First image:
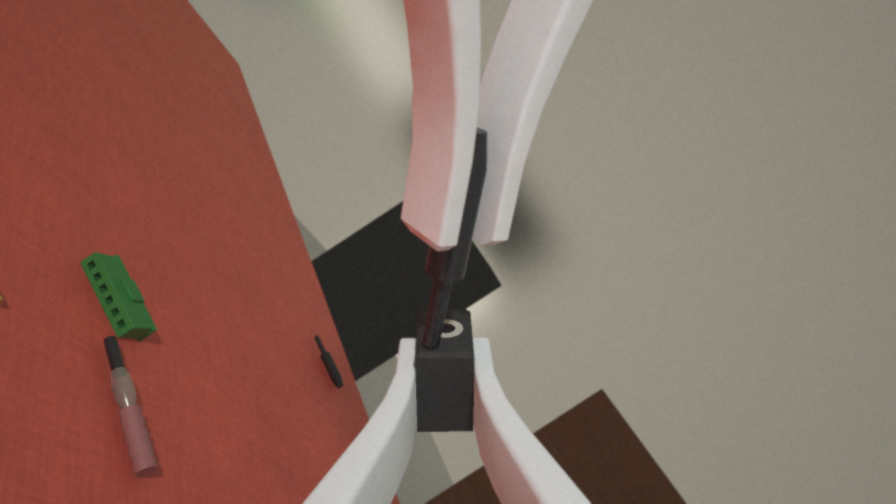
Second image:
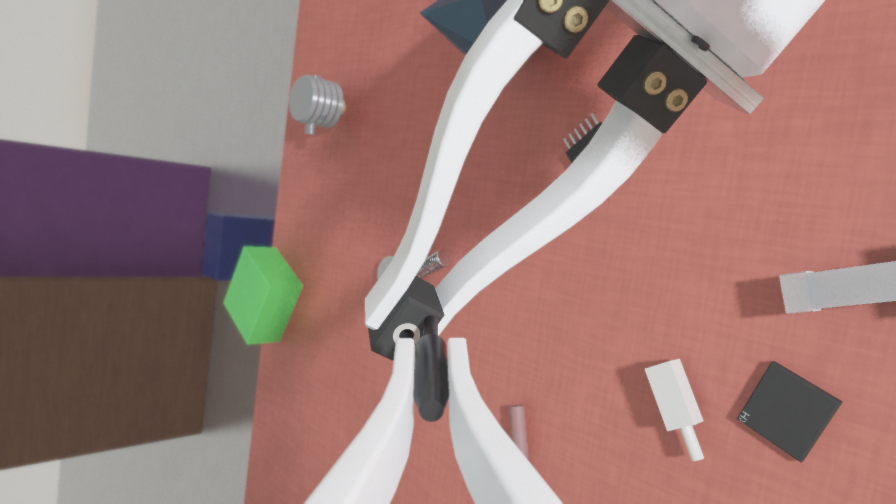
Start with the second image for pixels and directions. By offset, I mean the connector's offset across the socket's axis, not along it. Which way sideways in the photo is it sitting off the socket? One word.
right
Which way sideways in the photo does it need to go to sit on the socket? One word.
left
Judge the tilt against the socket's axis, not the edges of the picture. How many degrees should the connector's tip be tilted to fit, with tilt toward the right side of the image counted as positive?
-7°
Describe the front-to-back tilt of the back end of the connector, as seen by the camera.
Leaning toward the camera
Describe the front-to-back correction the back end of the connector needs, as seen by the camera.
Leaning away from the camera
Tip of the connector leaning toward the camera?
No
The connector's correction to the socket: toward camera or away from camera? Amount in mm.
Away from camera, 3 mm.
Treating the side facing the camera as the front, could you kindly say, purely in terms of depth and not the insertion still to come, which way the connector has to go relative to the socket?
Toward the back
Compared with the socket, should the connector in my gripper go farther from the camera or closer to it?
It should go farther from the camera.
